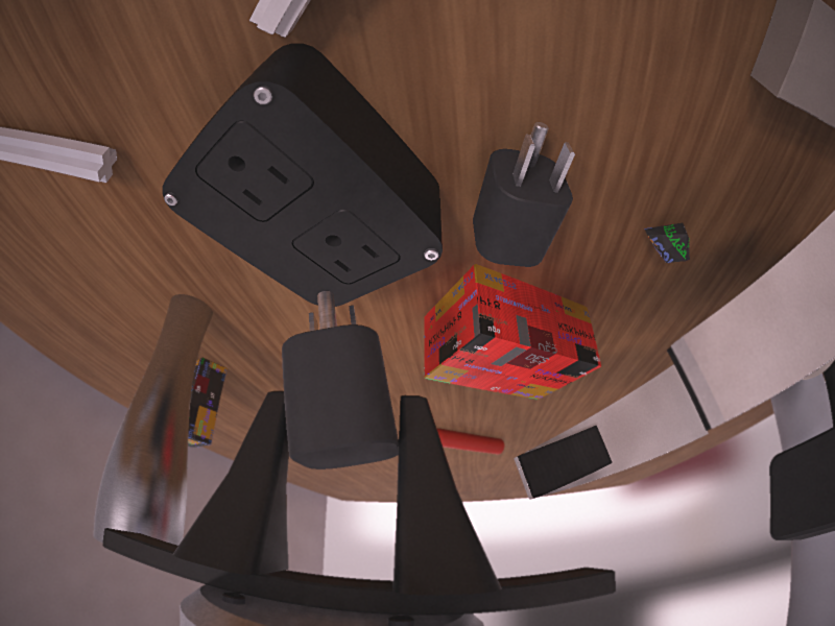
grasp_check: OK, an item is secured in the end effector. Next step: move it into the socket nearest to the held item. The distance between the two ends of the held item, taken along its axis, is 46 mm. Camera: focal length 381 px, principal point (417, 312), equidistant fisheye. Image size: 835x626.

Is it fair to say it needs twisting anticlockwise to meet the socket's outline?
Yes
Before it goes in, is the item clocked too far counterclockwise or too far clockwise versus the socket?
clockwise
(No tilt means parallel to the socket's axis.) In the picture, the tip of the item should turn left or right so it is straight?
right
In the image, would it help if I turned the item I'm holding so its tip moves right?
Yes
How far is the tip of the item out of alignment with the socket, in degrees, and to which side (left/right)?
12 degrees, left
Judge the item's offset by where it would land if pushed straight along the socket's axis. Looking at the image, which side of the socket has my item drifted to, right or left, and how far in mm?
Left, 2.2 mm
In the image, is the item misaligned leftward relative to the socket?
Yes
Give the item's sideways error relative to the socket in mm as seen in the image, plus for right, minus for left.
-2.2 mm
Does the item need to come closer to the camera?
Yes.
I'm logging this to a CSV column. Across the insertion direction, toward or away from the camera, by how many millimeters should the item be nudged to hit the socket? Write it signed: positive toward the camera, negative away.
2.1
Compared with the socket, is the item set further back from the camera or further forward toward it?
Further back
